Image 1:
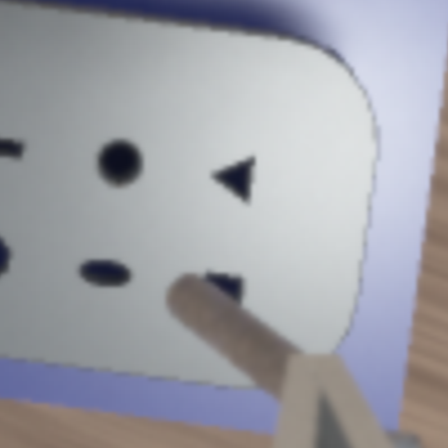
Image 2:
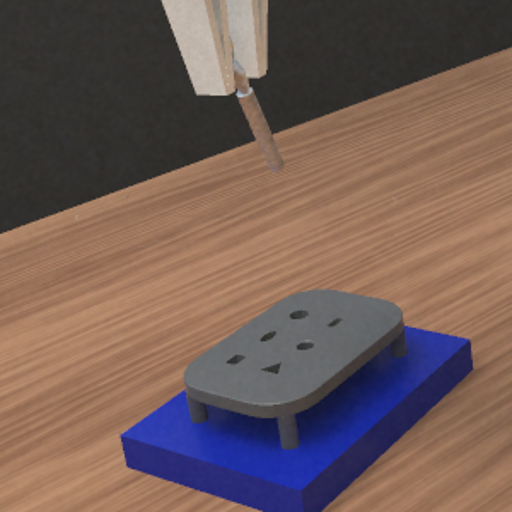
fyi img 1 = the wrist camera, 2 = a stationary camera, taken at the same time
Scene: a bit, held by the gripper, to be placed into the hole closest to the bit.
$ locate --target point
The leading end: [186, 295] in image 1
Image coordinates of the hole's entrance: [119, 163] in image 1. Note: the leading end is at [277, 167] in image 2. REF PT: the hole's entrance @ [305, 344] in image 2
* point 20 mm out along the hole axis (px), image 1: [127, 208]
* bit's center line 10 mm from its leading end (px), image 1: [234, 332]
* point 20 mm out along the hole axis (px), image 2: [295, 283]
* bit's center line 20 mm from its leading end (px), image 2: [252, 110]
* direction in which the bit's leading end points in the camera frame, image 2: [0.24, 0.75, 0.61]
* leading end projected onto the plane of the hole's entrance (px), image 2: [305, 351]
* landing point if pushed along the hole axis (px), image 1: [148, 144]

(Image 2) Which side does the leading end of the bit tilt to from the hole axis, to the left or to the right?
right

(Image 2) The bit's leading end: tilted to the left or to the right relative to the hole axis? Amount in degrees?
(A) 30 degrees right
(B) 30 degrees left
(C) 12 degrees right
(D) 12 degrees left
C

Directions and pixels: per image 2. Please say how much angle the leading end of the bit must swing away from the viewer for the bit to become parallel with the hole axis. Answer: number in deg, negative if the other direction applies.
-16

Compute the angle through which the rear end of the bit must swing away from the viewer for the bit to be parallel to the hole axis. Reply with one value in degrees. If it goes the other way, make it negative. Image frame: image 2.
16

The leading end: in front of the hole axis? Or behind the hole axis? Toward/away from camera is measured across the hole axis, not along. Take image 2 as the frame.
in front

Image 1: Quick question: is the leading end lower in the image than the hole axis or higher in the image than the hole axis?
higher

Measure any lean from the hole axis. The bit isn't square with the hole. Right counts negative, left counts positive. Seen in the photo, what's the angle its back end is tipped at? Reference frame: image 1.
-20°
